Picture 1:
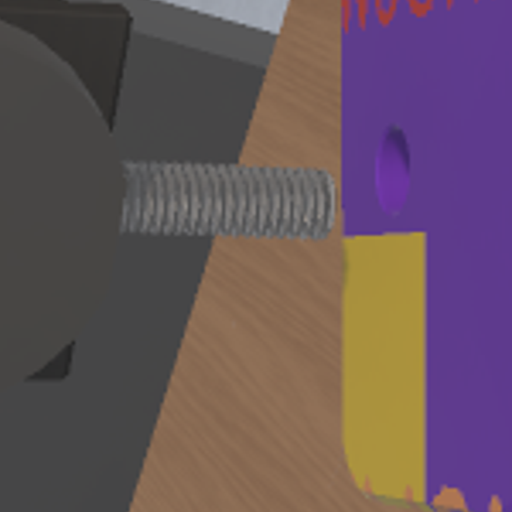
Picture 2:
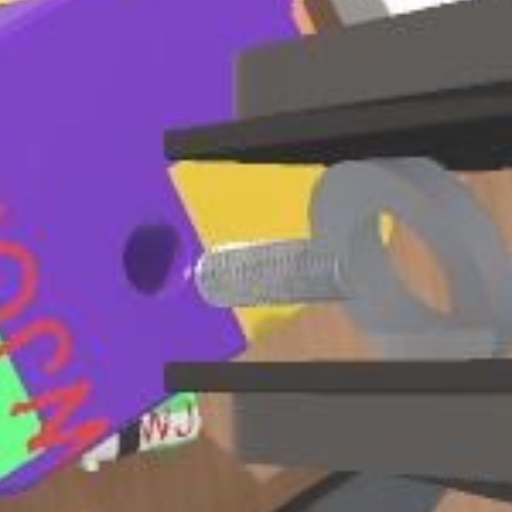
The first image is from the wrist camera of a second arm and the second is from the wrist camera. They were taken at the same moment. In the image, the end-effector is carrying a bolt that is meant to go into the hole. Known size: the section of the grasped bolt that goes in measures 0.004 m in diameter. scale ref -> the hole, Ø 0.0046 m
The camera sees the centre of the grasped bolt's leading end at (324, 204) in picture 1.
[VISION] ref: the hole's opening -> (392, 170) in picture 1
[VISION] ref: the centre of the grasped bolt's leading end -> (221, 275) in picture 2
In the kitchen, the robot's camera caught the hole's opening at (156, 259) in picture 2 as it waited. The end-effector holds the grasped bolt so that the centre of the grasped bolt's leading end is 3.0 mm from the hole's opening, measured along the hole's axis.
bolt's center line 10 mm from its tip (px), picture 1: (147, 197)
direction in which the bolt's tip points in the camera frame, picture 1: [0.98, 0.03, 0.21]
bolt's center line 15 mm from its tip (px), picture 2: (370, 267)
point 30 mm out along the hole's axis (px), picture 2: (478, 228)
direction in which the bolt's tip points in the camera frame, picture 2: [-0.35, 0.02, 0.94]
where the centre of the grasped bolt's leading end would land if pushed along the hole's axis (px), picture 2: (193, 278)
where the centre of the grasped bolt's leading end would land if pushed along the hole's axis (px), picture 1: (377, 204)
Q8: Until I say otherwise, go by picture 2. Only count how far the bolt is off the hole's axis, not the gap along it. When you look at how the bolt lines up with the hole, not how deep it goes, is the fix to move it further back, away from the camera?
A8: No
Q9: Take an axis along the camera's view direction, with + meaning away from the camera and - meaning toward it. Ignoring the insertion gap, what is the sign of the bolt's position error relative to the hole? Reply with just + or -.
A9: +
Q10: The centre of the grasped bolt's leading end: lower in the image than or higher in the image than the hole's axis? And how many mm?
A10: 1 mm lower
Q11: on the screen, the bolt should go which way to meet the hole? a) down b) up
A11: b
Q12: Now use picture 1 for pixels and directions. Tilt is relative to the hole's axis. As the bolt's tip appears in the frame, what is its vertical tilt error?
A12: Tip tilted down
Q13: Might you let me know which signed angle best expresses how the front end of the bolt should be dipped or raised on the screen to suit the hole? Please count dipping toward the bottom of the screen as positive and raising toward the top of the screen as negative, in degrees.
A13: -2°
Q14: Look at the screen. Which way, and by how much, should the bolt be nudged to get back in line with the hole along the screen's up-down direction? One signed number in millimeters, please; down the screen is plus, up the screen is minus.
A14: -2 mm
